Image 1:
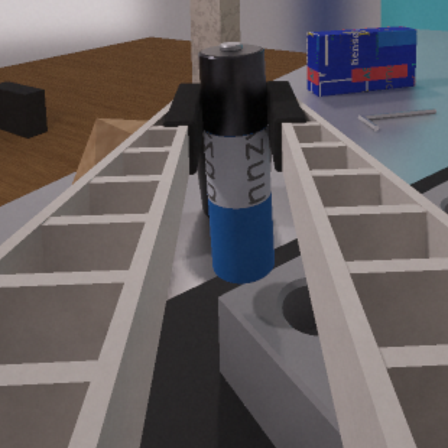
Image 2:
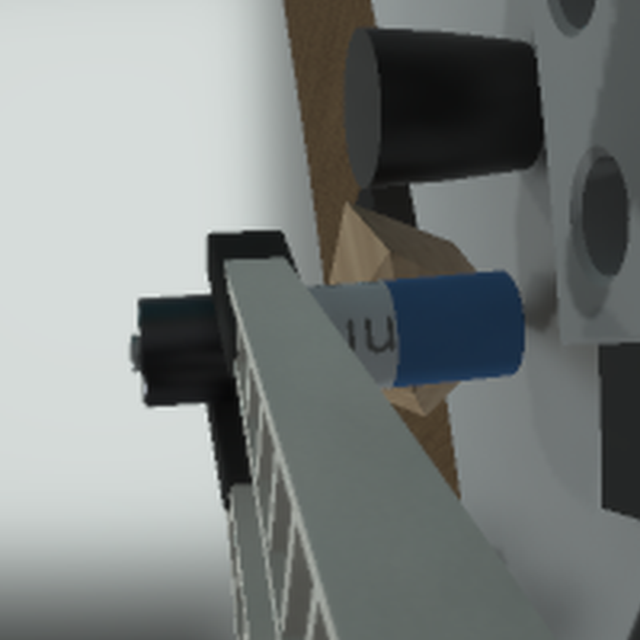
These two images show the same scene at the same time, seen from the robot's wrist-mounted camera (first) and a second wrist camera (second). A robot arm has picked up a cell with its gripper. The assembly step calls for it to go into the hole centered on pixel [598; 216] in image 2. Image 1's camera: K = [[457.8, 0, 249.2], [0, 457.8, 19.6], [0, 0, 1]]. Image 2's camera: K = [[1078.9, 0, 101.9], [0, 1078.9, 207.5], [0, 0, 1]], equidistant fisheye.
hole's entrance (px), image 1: [316, 304]
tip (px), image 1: [243, 263]
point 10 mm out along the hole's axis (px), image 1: [316, 264]
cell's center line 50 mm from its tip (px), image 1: [231, 49]
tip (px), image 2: [508, 322]
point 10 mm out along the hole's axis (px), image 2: [528, 218]
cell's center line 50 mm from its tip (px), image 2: [139, 353]
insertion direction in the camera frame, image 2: [1.00, -0.03, -0.01]
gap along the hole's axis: 9.7 mm
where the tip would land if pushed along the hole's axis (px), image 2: [572, 318]
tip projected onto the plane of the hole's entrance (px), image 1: [244, 302]
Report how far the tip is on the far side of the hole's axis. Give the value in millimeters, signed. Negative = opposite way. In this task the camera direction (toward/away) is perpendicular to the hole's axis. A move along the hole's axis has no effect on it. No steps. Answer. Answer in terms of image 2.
9.6
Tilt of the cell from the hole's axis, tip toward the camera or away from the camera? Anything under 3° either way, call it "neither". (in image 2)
neither
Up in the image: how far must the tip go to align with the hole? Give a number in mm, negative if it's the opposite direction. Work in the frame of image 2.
13.4
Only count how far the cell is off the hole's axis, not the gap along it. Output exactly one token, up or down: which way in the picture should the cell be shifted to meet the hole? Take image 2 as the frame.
up
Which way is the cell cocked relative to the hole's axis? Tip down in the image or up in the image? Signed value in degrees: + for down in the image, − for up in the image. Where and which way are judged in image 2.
-2.0
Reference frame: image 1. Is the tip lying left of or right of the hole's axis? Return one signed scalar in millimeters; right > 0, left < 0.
-16.5
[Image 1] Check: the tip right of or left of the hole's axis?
left
